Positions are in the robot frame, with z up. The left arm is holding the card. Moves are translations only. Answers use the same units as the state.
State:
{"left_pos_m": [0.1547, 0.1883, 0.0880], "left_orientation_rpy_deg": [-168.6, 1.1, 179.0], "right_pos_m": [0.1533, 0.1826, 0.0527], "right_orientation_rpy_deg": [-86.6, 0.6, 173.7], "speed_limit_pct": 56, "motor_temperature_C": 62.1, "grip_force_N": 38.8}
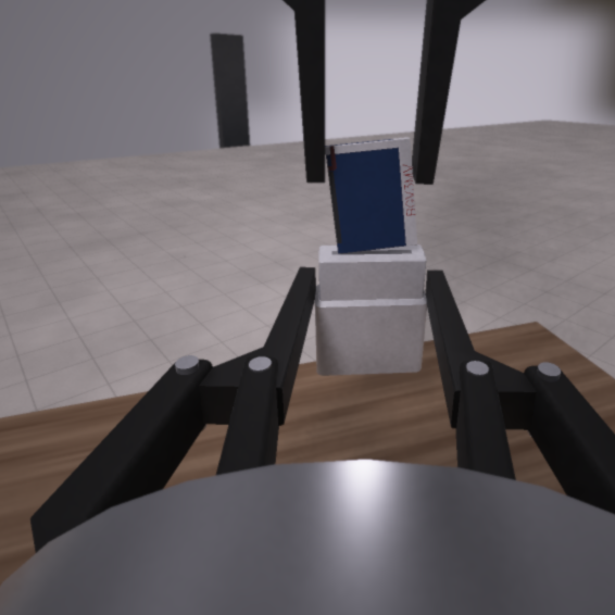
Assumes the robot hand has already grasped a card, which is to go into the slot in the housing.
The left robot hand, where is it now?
[0.1547, 0.1883, 0.0880]

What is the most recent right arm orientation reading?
[-86.6, 0.6, 173.7]

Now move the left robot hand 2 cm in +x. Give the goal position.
[0.1747, 0.1883, 0.0880]
